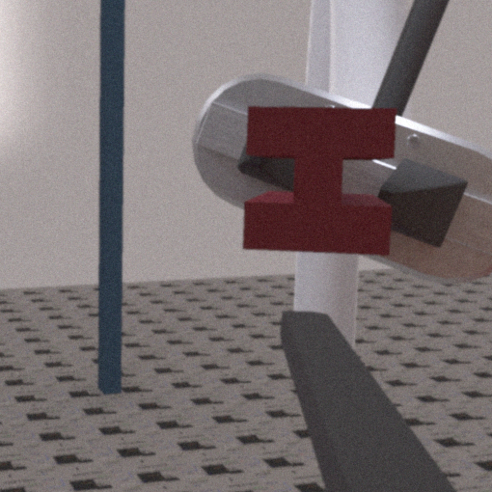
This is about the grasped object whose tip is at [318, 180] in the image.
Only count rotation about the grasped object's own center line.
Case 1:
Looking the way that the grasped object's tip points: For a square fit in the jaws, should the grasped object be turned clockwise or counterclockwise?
Counterclockwise
